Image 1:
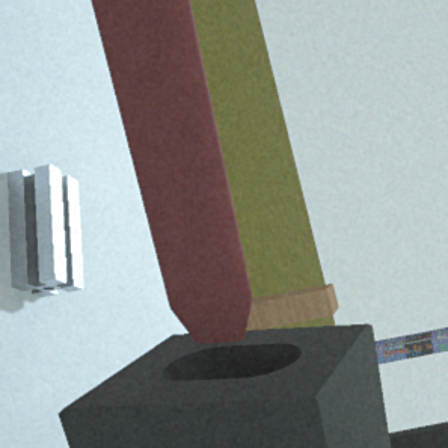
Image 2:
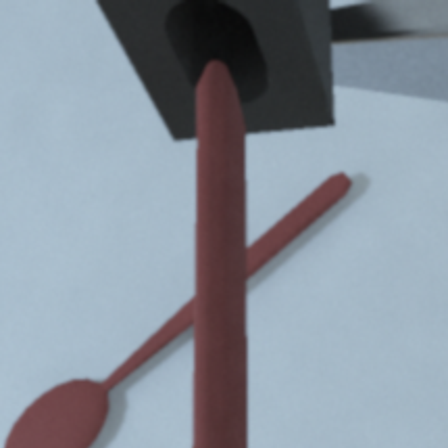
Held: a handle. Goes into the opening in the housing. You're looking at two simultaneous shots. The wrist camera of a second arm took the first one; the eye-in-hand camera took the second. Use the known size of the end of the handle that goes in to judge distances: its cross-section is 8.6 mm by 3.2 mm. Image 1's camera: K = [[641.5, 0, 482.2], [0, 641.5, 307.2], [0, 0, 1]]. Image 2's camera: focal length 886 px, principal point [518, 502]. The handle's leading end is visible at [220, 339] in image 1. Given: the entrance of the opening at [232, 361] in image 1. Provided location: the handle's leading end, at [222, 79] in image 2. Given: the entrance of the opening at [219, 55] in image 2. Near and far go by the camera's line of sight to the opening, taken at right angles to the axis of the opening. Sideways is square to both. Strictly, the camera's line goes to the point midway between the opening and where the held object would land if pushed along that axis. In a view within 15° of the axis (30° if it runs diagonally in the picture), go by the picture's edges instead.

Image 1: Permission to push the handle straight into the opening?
Yes. It's lined up and straight, so push it straight in.
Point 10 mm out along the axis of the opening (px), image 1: [212, 269]
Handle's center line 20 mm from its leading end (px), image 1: [174, 142]
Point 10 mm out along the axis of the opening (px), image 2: [219, 130]
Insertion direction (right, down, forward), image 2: [-0.10, -0.95, 0.31]
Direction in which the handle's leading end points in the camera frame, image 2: [-0.10, -0.95, 0.31]
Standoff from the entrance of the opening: 2.5 mm
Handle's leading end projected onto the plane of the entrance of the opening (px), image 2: [222, 60]
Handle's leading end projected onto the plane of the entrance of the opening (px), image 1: [225, 361]
